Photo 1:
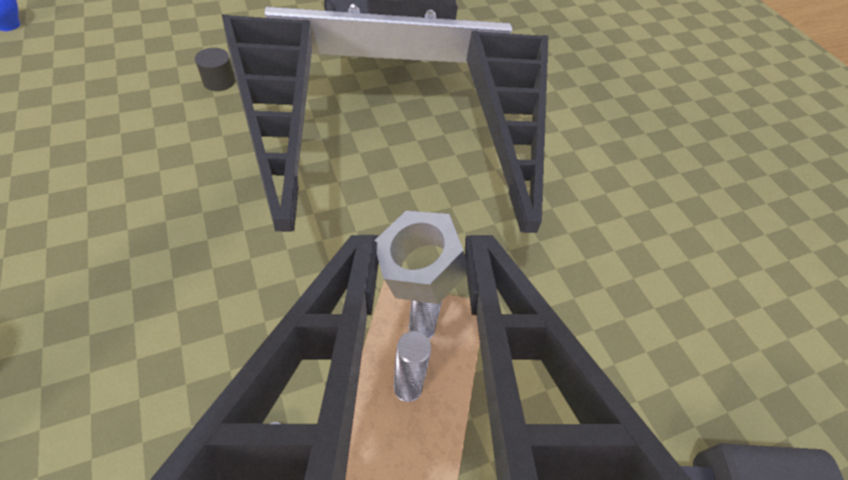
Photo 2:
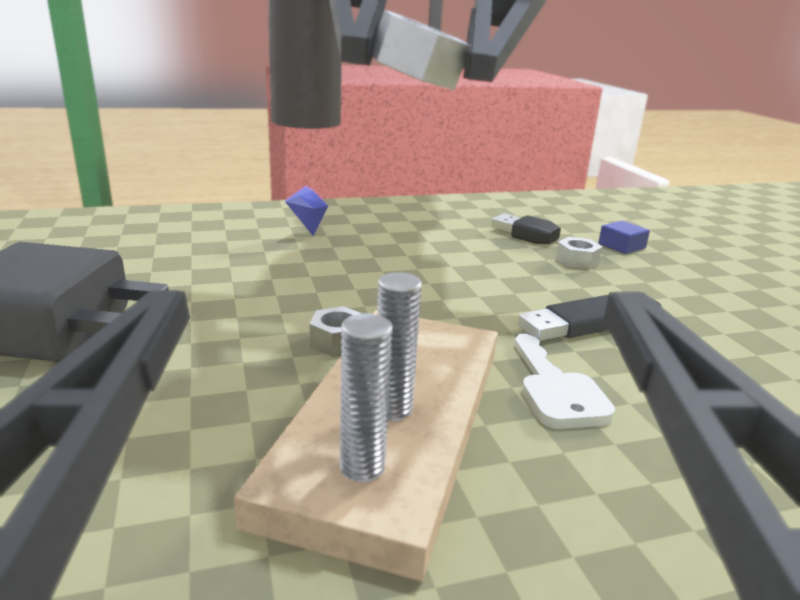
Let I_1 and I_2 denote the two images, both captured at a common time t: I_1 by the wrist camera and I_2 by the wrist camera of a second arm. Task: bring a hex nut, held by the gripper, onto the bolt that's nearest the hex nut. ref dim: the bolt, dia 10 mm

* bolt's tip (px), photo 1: [414, 346]
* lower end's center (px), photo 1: [426, 267]
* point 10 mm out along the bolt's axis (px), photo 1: [416, 331]
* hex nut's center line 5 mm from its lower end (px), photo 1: [421, 255]
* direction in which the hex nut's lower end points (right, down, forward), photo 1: [0.22, 0.55, 0.81]
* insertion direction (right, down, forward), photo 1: [-0.08, 0.57, 0.82]
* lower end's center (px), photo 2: [411, 72]
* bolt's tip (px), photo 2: [400, 280]
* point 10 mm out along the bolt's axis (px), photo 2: [402, 238]
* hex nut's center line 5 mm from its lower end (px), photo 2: [421, 46]
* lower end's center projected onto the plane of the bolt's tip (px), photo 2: [400, 278]
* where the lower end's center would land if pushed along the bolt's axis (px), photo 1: [414, 350]
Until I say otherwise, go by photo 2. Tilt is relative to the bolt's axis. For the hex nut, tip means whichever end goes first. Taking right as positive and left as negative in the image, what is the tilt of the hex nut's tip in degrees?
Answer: -17°
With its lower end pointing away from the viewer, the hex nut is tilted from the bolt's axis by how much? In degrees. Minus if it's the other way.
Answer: 0
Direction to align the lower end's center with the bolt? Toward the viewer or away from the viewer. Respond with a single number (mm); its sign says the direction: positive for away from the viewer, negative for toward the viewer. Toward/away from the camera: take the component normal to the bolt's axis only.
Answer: -1
